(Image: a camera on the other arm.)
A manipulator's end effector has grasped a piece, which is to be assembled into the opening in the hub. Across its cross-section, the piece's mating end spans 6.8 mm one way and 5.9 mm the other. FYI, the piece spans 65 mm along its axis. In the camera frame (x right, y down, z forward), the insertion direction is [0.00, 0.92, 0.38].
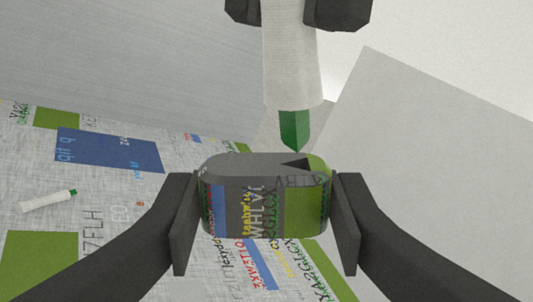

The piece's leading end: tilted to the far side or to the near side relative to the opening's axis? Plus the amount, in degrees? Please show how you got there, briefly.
If it were straight, the piece would be seen about 68° from end-on
It's seen about 62° from end-on
Its rear end leans 68 - 62 = 6° to the near side, so its leading end points to the far side
Answer: Far side, 6°
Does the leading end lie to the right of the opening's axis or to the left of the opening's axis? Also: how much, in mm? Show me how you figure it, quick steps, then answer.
Leading end at (296, 146), opening at (299, 164)
Gap along the axis ≈ 6.3 mm
Pushed straight in, it lands at (295, 171)
Its miss has a component of 3.5 px left
Scale that way ≈ 4.21 px/mm
Offset = 3.5 / 4.21 = 0.8 mm
Answer: Left, 0.8 mm
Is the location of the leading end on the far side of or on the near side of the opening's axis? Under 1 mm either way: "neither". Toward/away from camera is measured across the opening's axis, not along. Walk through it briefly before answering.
Leading end at (296, 146), opening at (299, 164)
Gap along the axis ≈ 6.3 mm
Pushed straight in, it lands at (295, 171)
Its miss has a component of 7.5 px to the near side
Scale that way ≈ 1.78 px/mm
Offset = 7.5 / 1.78 = 4.2 mm
Answer: Near side
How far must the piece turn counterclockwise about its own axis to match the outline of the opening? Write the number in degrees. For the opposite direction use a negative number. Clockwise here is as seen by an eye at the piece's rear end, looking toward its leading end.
30
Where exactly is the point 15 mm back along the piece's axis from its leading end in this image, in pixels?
(292, 83)
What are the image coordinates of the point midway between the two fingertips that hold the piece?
(292, 27)
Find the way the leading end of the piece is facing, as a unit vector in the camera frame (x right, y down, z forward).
[0.10, 0.87, 0.48]
